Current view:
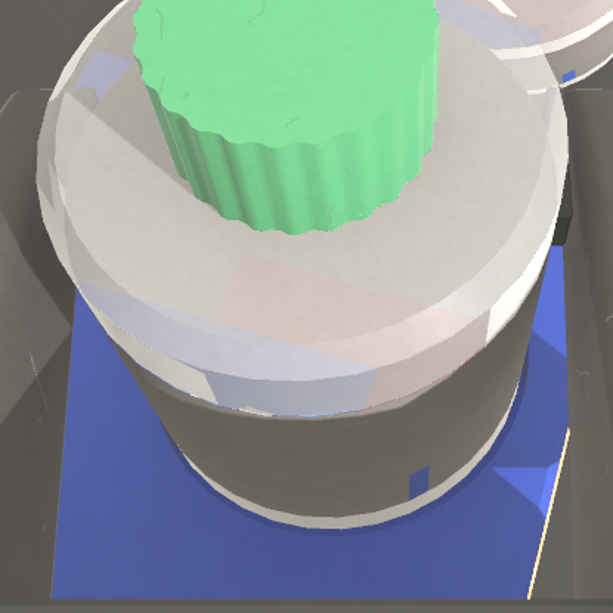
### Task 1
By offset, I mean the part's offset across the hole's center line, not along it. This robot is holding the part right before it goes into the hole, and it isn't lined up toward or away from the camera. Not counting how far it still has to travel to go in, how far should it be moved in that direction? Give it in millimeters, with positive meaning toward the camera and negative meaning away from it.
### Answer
-0.8 mm
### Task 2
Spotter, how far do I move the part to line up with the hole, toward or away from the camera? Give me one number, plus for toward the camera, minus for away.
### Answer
-0.8 mm
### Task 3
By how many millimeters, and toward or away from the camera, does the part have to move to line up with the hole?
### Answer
0.8 mm away from the camera.
